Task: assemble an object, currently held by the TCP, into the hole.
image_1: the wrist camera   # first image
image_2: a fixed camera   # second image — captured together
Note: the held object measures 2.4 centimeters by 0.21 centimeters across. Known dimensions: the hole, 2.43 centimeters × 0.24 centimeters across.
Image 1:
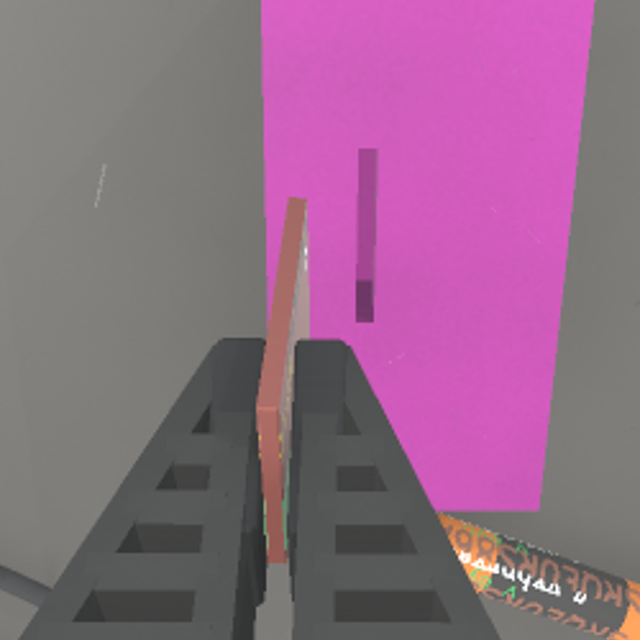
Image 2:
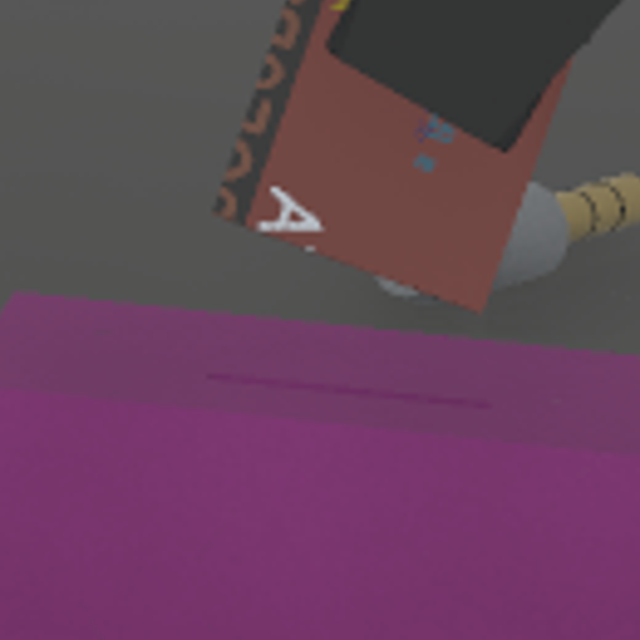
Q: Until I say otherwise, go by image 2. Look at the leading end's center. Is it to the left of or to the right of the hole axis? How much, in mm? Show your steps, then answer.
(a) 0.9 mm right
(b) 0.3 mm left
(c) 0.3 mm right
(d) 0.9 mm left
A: Leading end at (346, 261), hole at (348, 390)
Gap along the axis ≈ 12.9 mm
Pushed straight in, it lands at (337, 410)
Its miss has a component of 10.3 px left
Scale that way ≈ 11.79 px/mm
Offset = 10.3 / 11.79 = 0.9 mm
=> d
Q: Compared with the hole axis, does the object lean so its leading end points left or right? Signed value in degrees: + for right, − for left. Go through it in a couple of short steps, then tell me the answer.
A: Leading end at (346, 261)
10 mm back along its center line: (384, 154)
If it were straight, that would be at (353, 146)
The difference has a component of 31.1 px right
At about 11.94 px/mm, that's 31.1 / 11.94 = 2.6 mm
Its tail end leans asin(2.6 / 10) = 15° that way, so its leading end points left
=> -15
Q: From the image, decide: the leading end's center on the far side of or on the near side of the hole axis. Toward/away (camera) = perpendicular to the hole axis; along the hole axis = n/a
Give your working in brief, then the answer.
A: Image 2: leading end at (346, 261), hole at (348, 390)
Image 1: leading end at (300, 278), hole at (366, 238)
Let g be the gap along the axis, d the offset away from image 2's camera, and s the offset to the right in image 2
s ≈ -0.9 mm
In image 2 it looks 10.8 mm out along the axis: 0.97 g + 0.22 d = 10.8
In image 1 it looks -8.0 mm across the axis (right is positive): 1.0 d + 0.01 s = -8.0
Solving: g = 12.9 mm, d = -8.0 mm
=> near side
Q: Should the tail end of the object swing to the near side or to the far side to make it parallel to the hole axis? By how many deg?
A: 4° to the far side
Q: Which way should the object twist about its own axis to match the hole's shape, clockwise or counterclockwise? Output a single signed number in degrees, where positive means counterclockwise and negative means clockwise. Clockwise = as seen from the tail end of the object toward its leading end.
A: 0
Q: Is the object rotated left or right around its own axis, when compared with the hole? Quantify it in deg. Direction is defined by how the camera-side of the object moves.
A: 0°
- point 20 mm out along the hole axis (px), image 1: (368, 309)
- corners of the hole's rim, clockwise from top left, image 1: (358, 148), (378, 149), (373, 322), (355, 322)
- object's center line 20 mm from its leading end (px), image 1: (284, 402)
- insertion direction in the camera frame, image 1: [-0.03, -0.45, 0.89]
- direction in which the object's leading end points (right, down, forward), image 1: [0.03, -0.67, 0.74]
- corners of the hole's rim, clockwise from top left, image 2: (209, 373), (491, 402), (490, 409), (206, 379)
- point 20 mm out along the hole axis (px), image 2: (363, 163)
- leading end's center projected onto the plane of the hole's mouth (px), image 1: (304, 234)
